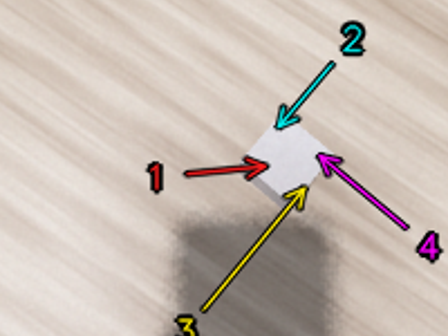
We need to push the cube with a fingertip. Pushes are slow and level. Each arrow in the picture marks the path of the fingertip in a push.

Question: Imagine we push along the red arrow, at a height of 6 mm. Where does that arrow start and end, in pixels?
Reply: From (186, 173) to (264, 166)

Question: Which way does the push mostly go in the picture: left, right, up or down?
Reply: right

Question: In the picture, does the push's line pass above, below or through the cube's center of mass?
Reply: Through it

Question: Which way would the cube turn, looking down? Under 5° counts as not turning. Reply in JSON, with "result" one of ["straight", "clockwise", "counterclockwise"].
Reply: {"result": "straight"}
